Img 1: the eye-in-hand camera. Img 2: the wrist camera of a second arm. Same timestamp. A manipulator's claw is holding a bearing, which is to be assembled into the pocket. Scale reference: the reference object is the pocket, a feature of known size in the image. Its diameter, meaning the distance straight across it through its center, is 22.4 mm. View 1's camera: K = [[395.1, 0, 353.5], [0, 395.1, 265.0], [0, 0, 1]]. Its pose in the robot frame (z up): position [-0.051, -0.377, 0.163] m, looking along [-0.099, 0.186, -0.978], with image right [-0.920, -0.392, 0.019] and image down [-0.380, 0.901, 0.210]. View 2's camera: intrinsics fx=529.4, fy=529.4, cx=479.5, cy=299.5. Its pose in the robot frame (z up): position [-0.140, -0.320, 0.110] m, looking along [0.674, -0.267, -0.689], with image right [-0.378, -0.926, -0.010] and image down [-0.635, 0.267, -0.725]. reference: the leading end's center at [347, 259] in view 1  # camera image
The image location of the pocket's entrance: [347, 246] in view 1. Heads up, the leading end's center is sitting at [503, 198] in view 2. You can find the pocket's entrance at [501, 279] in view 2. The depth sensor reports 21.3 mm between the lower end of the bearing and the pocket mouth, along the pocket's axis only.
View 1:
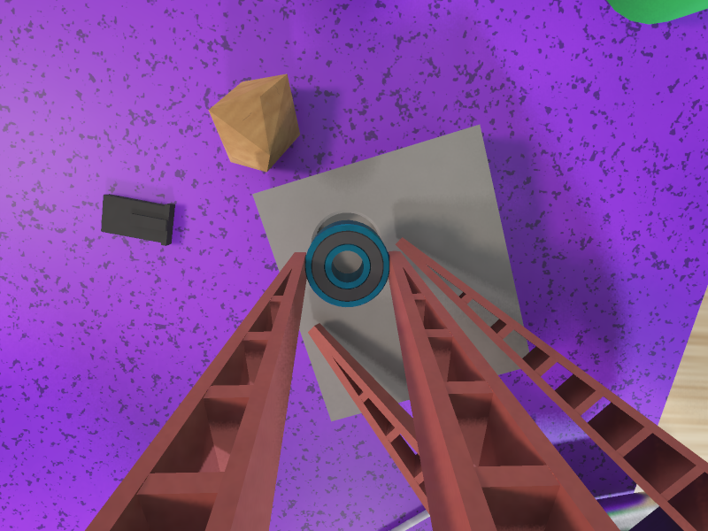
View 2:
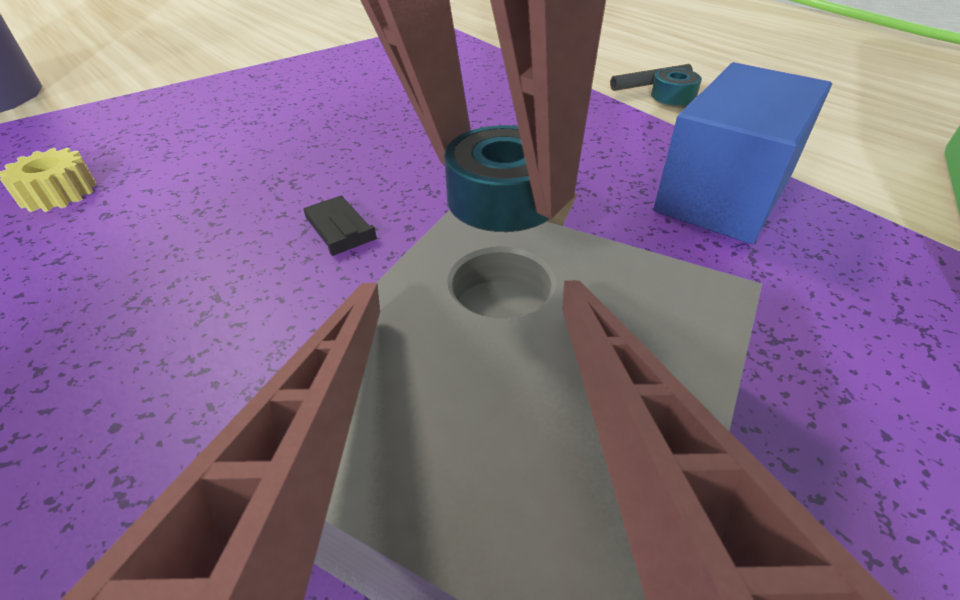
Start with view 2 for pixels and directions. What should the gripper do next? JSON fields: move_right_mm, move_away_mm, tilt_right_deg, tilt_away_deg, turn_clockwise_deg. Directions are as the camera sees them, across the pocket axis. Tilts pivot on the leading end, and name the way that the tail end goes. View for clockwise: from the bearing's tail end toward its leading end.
{"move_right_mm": 0.0, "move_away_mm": 0.1, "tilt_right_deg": 0, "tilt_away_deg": 0, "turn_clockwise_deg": 0}
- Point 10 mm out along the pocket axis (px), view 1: [347, 251]
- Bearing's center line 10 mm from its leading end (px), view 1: [347, 266]
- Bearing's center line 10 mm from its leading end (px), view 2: [504, 151]
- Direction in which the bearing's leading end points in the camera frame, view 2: [0.01, 0.72, 0.69]
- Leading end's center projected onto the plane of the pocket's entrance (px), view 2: [501, 280]
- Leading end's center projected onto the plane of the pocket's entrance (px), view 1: [347, 246]
